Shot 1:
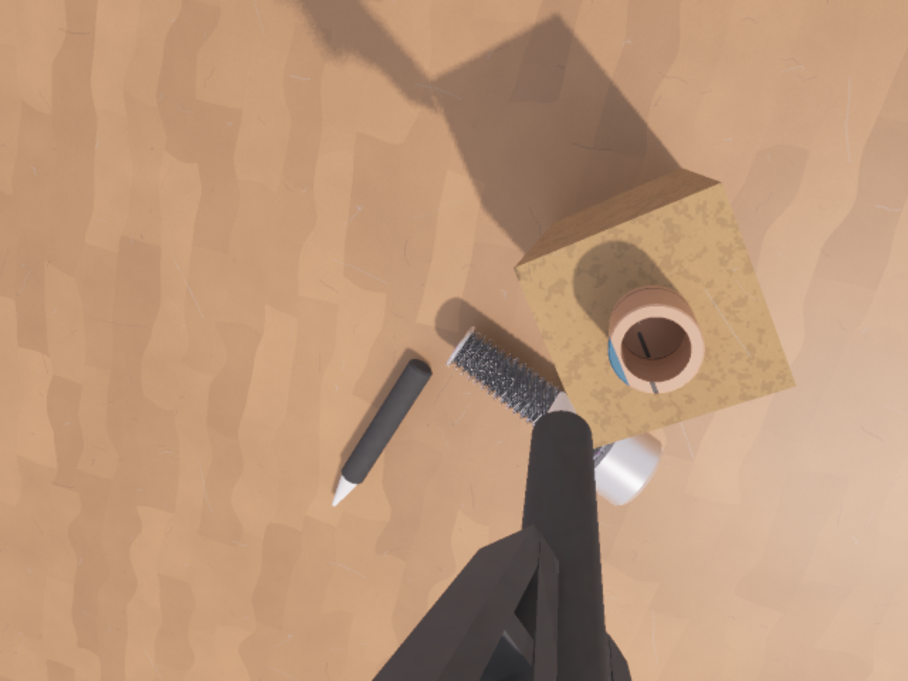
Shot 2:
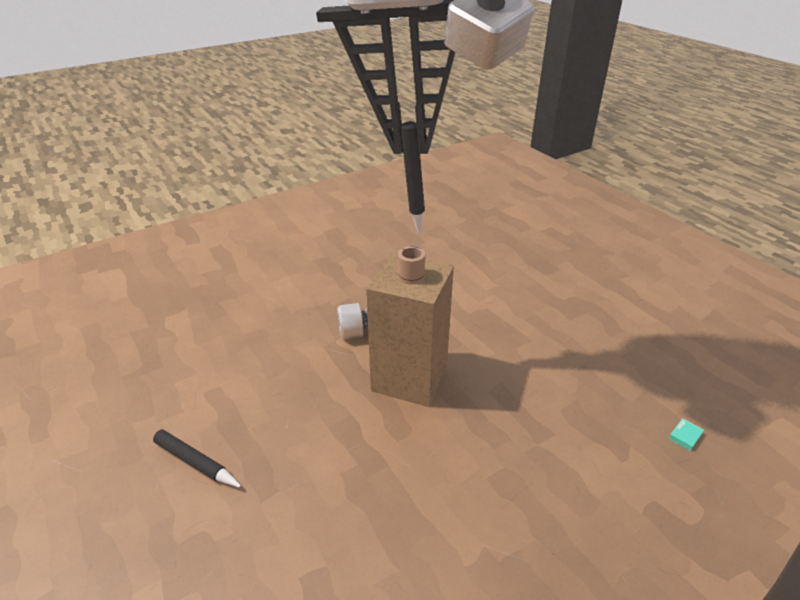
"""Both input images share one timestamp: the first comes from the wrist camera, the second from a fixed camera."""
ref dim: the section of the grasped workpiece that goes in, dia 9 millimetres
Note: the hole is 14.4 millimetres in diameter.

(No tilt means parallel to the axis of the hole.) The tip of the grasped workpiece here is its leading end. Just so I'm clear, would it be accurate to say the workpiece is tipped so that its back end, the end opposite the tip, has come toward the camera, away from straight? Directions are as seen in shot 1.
No
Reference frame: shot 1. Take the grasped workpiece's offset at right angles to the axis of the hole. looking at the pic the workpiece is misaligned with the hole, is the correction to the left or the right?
to the right
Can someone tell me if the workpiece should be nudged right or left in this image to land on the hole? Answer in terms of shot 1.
It should be nudged right.
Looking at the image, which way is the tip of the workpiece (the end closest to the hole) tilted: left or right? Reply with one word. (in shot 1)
left
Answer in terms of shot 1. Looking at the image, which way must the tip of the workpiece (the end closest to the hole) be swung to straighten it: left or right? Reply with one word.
right
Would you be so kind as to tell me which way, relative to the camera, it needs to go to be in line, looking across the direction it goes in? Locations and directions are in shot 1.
Toward the camera
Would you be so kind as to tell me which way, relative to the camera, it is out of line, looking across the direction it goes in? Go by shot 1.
Away from the camera
